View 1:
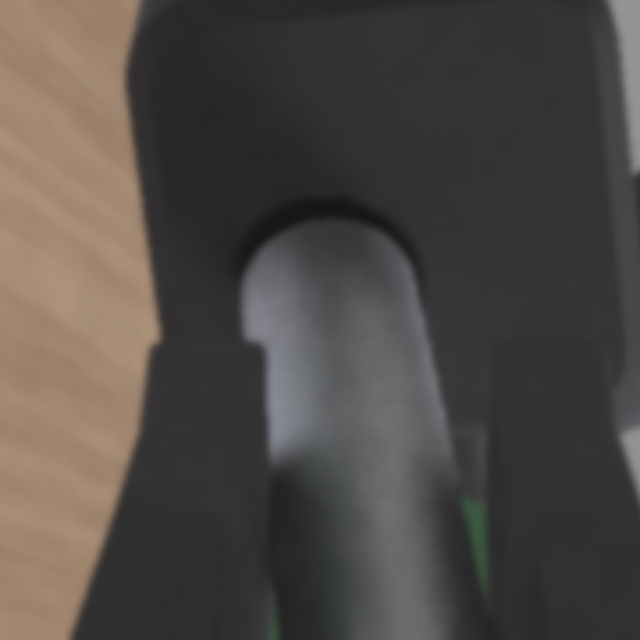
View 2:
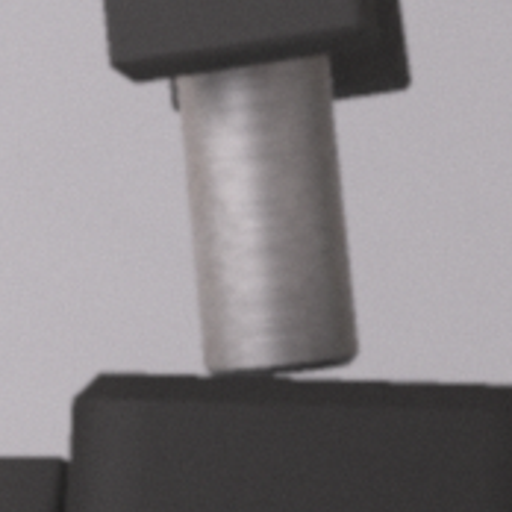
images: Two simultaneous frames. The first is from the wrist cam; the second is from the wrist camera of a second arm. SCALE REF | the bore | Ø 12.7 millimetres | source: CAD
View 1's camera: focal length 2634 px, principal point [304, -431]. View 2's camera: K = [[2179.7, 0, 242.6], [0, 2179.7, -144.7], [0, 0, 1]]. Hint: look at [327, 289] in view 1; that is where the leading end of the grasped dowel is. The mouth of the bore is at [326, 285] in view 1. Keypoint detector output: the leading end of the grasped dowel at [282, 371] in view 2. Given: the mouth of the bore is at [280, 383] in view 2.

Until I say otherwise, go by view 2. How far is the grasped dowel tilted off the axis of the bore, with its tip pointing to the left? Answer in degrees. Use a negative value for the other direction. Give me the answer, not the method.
-7.5
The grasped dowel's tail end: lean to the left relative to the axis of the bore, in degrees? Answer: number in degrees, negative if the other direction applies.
+7.5
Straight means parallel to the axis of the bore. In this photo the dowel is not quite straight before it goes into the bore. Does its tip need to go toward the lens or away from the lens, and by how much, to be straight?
Toward the lens, 4.5°
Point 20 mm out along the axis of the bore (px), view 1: [323, 431]
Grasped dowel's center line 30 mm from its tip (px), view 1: [374, 573]
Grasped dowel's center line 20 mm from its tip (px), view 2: [256, 112]
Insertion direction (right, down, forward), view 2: [-0.03, 0.97, -0.25]
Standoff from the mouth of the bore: 1 mm
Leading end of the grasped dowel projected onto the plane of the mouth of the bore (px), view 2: [282, 383]
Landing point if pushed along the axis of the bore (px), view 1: [327, 283]
